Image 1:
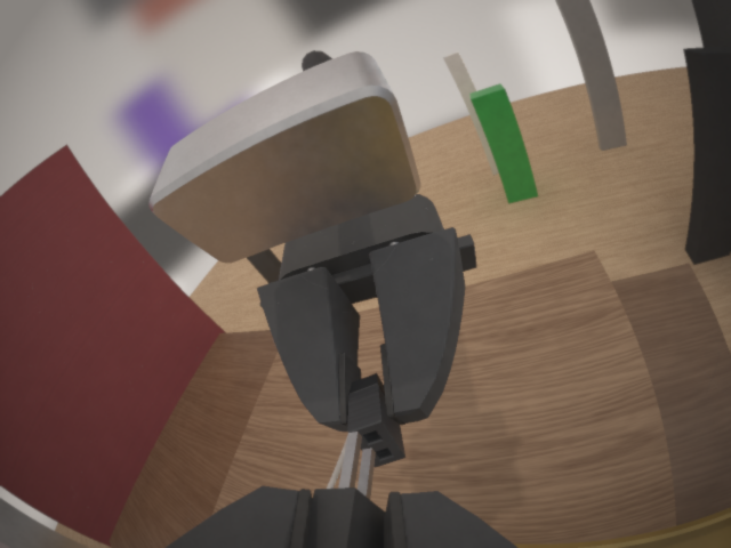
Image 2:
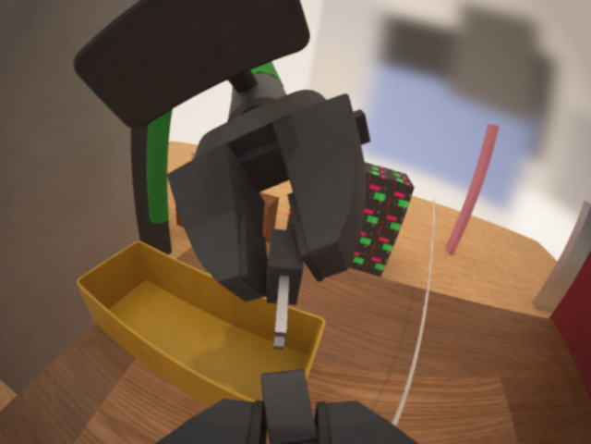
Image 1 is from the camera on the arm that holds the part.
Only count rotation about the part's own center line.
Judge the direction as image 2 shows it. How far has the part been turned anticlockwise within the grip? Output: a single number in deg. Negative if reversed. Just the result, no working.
-27

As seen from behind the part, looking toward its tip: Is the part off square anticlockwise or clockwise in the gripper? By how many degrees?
27° anticlockwise

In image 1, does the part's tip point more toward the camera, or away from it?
away
